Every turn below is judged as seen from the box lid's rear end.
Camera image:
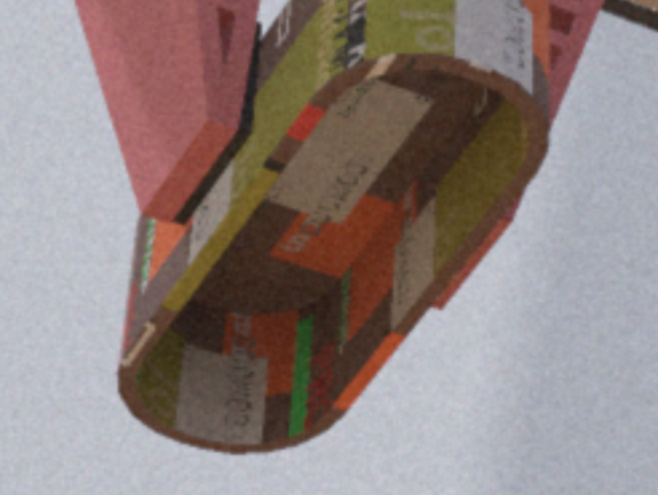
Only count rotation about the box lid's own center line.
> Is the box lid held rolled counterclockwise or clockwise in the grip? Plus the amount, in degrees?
0 degrees
